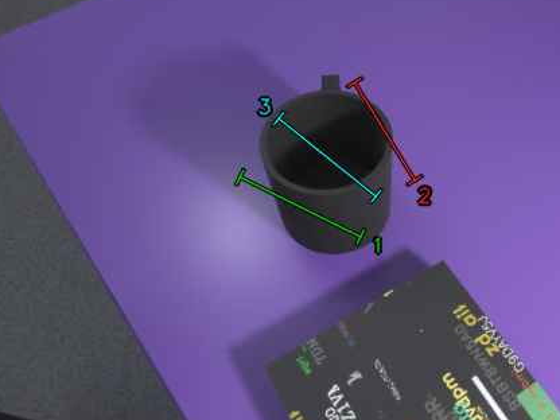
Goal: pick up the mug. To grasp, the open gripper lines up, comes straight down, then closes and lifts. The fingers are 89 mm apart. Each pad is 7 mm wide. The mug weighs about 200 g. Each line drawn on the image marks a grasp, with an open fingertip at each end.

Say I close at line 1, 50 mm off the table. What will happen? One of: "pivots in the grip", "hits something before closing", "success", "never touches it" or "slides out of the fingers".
slides out of the fingers
